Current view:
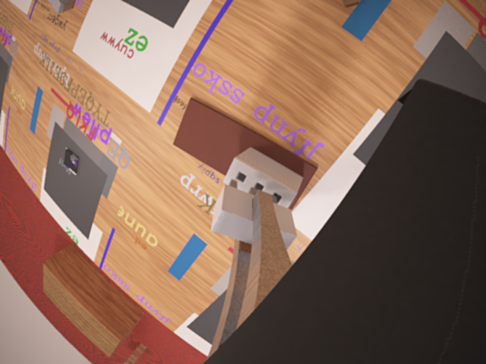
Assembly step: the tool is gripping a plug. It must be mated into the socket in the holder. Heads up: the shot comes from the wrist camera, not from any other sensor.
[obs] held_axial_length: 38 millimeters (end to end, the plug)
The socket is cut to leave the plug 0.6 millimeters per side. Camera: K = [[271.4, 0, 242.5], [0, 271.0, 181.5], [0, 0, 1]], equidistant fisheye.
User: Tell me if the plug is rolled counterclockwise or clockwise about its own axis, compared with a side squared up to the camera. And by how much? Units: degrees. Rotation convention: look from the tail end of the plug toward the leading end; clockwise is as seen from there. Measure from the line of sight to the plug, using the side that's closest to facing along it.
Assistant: Clockwise, 27°

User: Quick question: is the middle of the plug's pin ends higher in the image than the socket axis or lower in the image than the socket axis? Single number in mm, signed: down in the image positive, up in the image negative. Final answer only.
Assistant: -0.8

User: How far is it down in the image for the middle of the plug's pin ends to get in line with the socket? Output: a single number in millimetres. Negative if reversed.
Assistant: 0.8

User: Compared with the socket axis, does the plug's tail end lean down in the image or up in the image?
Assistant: Down

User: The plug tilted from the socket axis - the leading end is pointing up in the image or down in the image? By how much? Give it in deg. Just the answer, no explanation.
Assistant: Up, 10°
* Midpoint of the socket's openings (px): (258, 187)
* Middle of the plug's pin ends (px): (252, 190)
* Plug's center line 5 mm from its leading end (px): (253, 195)
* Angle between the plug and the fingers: 0°
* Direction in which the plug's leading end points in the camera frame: [0.01, -0.49, 0.87]
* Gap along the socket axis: 6.9 mm
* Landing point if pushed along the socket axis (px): (256, 186)
